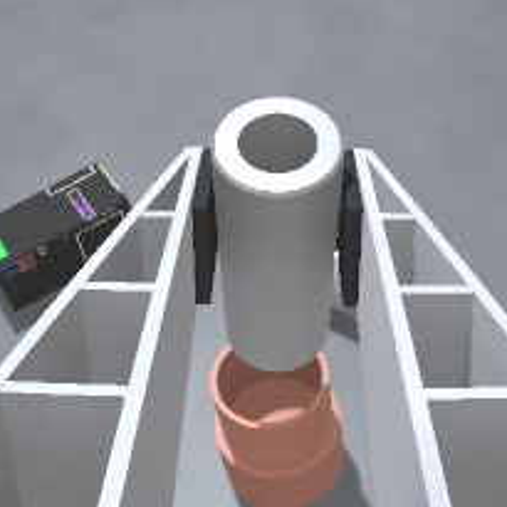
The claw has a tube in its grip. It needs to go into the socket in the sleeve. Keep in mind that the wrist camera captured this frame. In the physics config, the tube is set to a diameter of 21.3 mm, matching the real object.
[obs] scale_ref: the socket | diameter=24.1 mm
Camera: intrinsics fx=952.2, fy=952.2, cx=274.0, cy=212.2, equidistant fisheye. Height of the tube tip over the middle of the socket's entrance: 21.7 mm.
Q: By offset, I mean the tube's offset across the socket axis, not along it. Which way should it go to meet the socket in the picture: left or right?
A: Left

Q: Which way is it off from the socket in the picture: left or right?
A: Right

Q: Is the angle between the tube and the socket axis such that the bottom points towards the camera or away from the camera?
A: Away

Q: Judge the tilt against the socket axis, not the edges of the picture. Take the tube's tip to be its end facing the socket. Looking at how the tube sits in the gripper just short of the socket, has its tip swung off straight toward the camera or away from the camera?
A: Its tip has swung 5.6° away from the camera.

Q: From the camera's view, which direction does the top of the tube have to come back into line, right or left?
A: Left

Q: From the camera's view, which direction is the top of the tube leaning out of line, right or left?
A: Right

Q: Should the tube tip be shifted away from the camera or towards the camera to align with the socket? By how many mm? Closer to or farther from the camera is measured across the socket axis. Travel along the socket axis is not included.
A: 2 mm away

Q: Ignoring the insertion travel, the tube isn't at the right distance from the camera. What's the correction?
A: Move it farther from the camera.

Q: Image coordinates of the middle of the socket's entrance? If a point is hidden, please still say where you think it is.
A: (269, 377)

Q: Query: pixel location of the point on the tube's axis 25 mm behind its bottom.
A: (277, 257)

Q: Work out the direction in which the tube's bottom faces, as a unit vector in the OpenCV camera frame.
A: [0.00, 0.61, 0.79]

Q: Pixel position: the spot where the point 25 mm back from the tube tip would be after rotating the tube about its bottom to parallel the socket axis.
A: (265, 248)

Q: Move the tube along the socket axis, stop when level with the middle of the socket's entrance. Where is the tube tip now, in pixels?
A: (286, 382)

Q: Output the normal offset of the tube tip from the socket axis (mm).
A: 4
